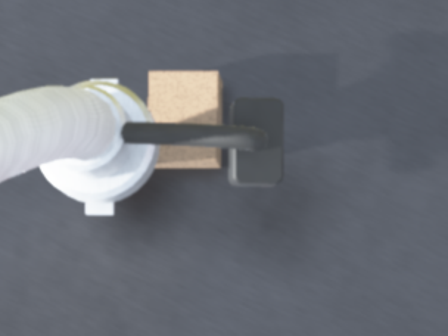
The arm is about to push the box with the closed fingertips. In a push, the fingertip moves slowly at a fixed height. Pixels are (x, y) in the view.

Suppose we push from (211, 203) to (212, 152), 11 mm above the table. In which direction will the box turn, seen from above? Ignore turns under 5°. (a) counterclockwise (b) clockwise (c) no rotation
a
